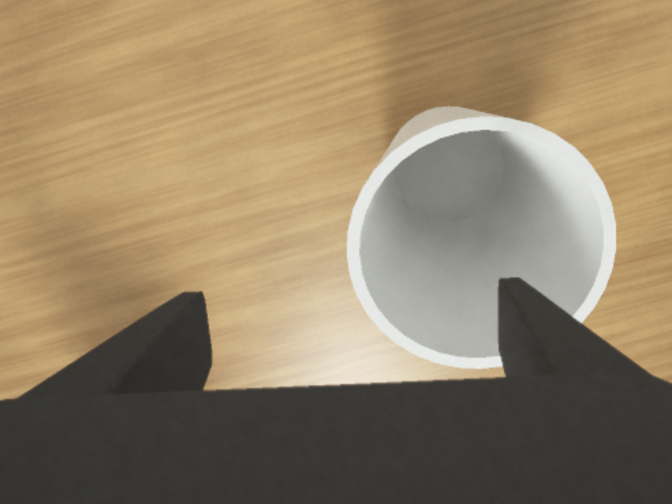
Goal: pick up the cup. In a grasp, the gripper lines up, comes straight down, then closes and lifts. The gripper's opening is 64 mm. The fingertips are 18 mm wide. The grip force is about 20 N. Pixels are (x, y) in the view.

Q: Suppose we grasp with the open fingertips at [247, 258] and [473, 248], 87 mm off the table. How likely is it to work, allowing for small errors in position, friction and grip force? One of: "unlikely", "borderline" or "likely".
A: borderline
